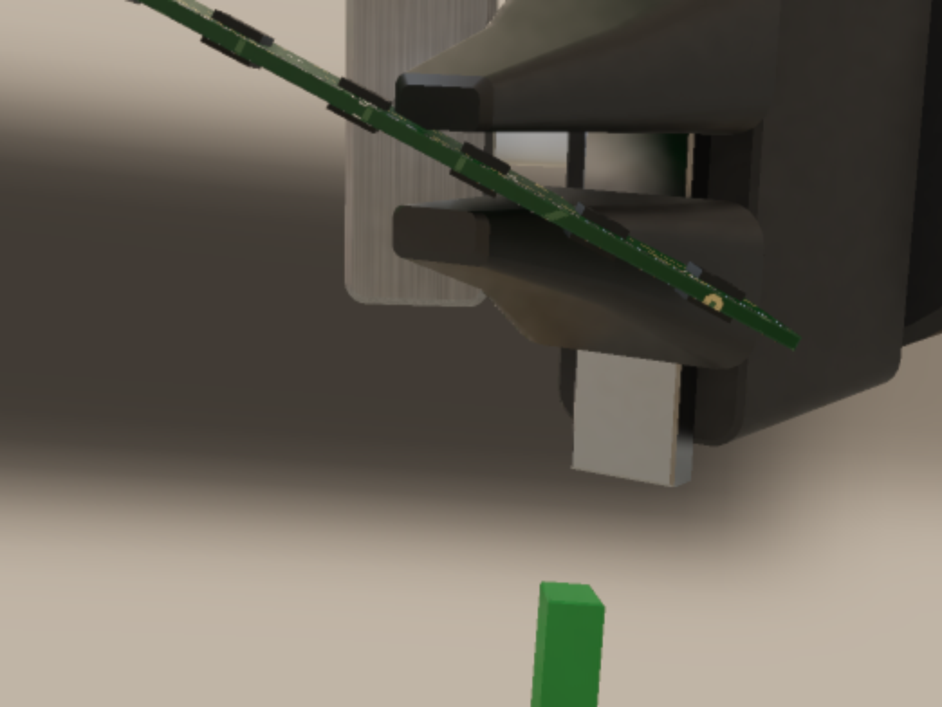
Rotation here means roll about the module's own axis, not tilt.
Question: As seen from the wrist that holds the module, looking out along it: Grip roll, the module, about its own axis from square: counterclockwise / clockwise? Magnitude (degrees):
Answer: 26° counterclockwise
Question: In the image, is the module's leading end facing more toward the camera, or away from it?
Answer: toward
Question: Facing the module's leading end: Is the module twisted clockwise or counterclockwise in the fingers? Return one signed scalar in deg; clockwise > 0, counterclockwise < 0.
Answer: 26
